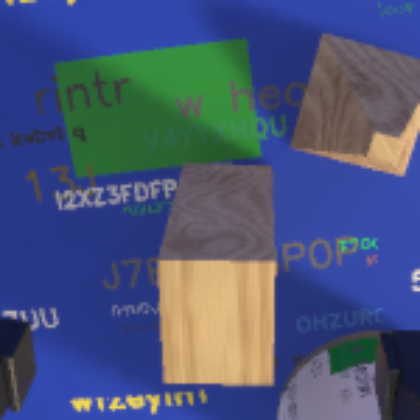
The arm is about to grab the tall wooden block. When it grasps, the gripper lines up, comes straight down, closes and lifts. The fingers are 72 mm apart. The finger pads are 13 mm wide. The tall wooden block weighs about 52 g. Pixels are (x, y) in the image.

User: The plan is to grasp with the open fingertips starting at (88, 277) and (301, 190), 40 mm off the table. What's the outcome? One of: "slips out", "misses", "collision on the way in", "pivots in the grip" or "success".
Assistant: success
